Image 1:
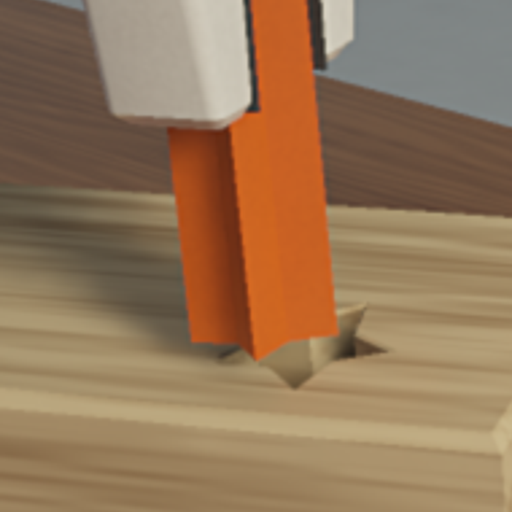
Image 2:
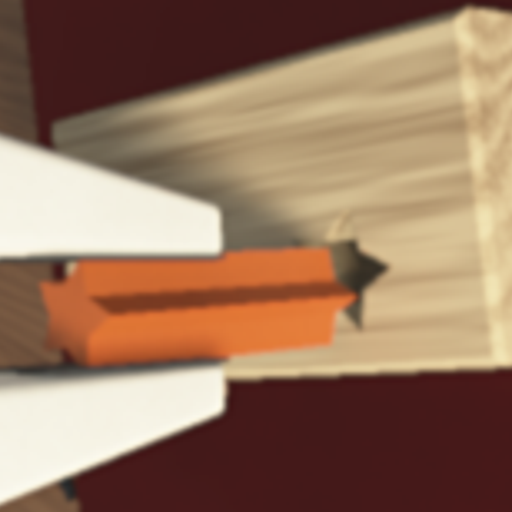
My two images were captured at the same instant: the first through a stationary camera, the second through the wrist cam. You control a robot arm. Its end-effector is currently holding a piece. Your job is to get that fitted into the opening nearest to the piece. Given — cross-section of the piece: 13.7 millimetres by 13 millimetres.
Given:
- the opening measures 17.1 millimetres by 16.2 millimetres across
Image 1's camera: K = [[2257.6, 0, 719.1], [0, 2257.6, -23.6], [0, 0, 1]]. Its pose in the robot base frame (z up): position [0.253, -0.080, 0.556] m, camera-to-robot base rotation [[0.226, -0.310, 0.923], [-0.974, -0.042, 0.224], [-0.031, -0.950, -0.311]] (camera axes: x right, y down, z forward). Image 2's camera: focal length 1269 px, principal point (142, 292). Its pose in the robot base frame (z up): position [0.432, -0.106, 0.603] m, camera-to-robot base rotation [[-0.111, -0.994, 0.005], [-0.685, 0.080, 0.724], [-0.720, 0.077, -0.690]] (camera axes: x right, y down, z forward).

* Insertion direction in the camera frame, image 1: [0.03, 0.95, 0.31]
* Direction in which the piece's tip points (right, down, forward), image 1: [0.04, 0.96, 0.28]
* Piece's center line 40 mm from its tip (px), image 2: (107, 313)
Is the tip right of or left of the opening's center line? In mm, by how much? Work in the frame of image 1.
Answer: Left, 3.1 mm
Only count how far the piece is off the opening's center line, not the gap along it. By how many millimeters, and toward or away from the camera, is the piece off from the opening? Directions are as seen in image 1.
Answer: 2.0 mm toward the camera.
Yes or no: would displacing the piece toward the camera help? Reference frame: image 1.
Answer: No
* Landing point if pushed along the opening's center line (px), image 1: (271, 356)
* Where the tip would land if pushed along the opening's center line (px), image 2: (330, 295)
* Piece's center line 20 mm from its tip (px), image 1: (247, 129)
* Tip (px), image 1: (268, 328)
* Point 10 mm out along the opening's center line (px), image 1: (294, 247)
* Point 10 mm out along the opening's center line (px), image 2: (293, 277)
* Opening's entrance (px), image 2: (338, 272)
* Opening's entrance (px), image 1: (303, 342)
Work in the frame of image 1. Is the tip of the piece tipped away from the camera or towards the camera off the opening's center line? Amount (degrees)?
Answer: Towards, 2°
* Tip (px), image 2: (317, 296)
